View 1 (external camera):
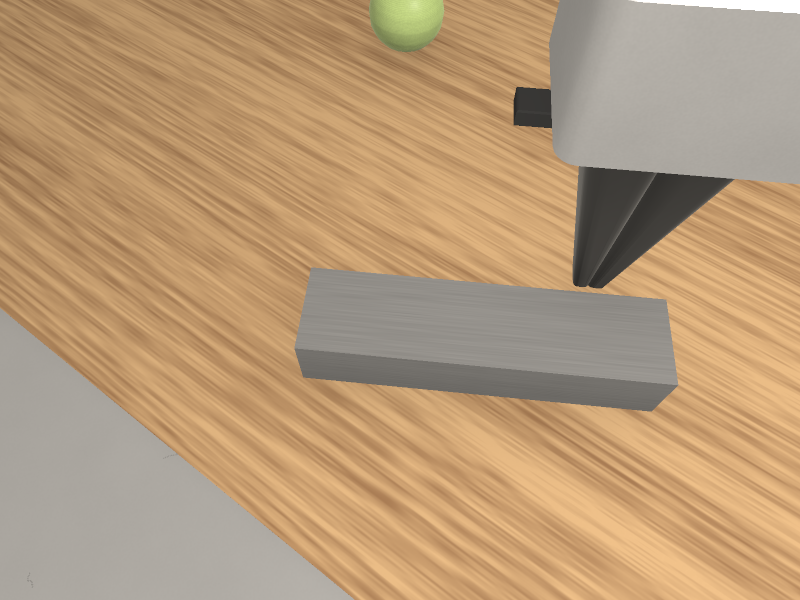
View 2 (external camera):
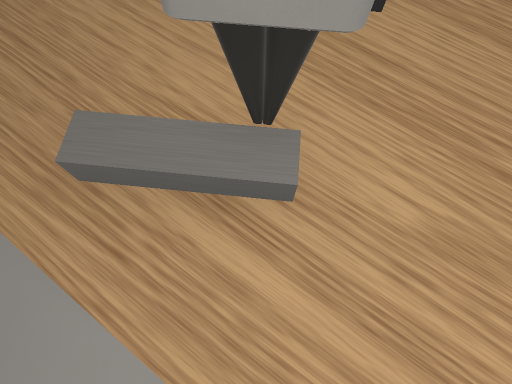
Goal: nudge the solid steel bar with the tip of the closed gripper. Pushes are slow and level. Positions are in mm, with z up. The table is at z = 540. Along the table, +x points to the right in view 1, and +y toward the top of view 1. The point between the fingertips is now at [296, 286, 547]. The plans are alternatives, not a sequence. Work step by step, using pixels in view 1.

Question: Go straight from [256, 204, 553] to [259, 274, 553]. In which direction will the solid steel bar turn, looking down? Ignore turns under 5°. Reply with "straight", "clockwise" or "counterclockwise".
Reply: Center of mass: [480, 339]
Path: [515, 470] to [504, 295]
Looking along the push, its line passes 10 mm right of the center of mass.
Pushing on the right turns it counterclockwise.
Answer: counterclockwise

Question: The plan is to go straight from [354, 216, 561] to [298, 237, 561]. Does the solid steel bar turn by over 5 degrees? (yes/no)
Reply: Center of mass: [480, 339]
Path: [796, 430] to [622, 372]
Looking along the push, its line passes 2 mm right of the center of mass.
That leaves almost no lever to turn it.
Answer: no
